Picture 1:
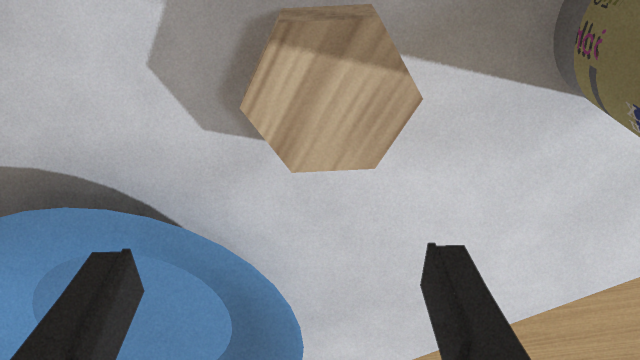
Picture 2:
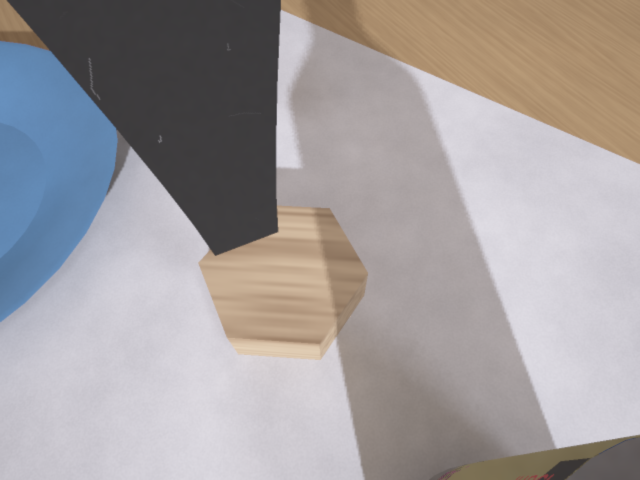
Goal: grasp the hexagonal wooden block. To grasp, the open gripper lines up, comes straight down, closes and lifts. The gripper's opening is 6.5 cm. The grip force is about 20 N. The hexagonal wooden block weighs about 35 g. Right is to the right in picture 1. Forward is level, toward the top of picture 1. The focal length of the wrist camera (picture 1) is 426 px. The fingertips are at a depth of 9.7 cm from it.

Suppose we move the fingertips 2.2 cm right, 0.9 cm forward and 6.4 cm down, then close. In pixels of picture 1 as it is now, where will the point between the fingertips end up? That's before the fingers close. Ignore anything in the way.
(353, 112)

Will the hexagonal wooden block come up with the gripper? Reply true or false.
false
